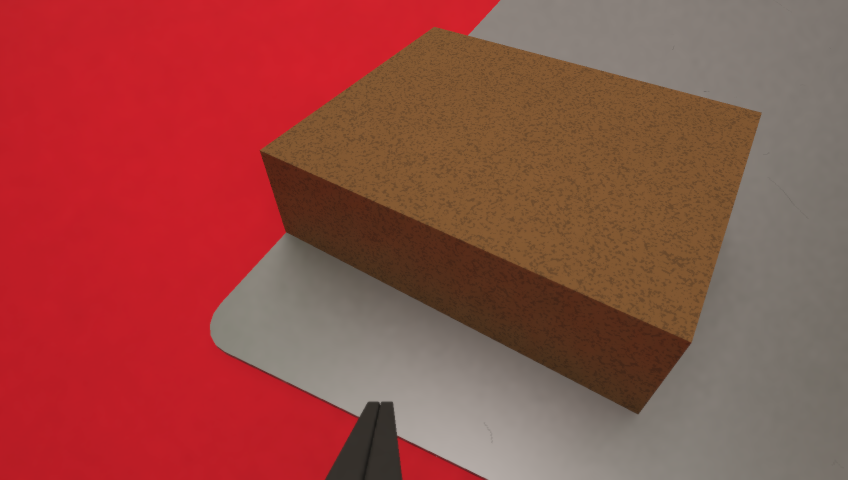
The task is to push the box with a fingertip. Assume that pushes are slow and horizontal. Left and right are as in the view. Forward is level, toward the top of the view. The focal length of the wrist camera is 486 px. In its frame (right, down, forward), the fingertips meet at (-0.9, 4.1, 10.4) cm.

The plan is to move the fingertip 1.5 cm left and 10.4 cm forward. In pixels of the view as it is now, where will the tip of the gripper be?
(355, 143)

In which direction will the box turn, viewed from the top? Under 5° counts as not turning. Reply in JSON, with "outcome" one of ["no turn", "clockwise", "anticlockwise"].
{"outcome": "clockwise"}
